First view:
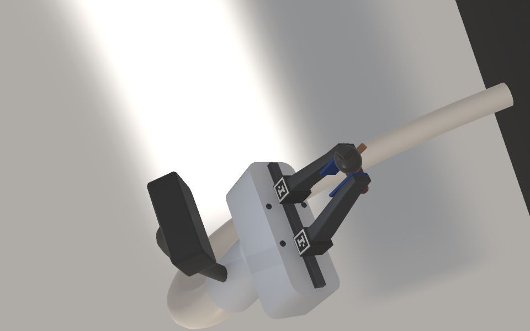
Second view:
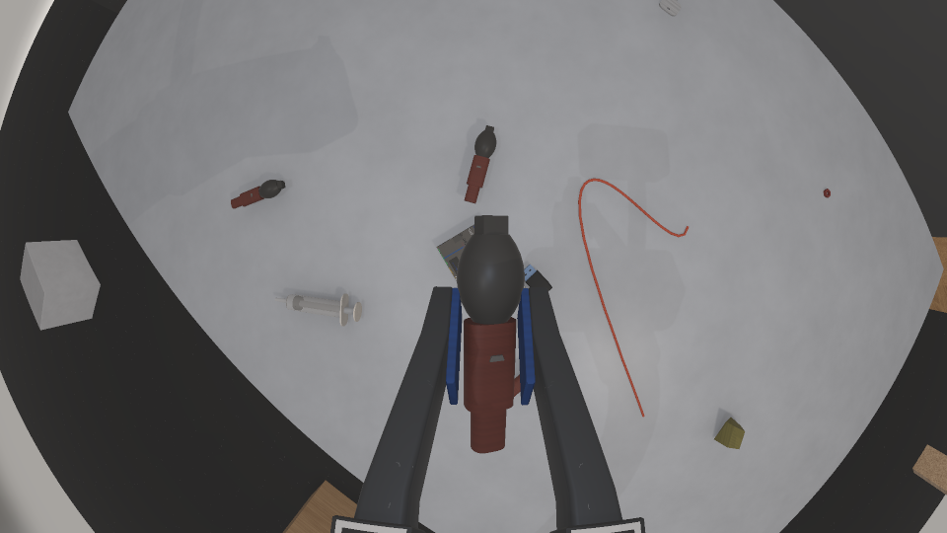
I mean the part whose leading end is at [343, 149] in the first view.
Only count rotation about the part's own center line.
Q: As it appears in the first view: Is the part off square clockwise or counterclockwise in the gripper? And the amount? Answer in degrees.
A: counterclockwise, 22 degrees
